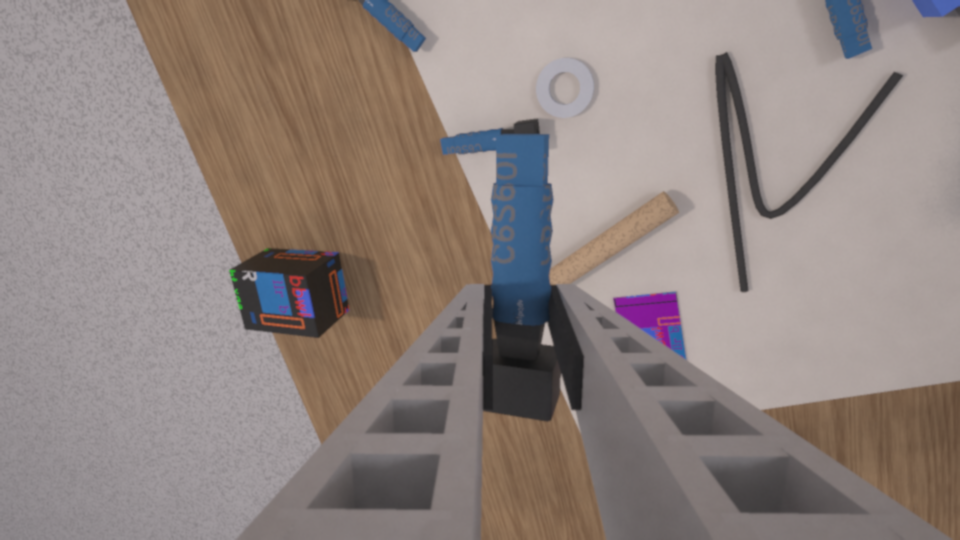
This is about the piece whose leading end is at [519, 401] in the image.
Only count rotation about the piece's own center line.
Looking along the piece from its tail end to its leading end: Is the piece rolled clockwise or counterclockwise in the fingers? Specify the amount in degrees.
clockwise, 16 degrees
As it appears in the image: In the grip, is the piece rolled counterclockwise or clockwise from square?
clockwise
